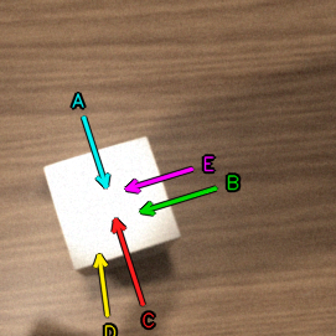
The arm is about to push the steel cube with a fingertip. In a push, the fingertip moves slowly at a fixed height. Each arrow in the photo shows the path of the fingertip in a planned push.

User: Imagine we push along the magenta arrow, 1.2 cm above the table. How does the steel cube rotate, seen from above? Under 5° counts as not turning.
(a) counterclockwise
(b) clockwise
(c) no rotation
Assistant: a
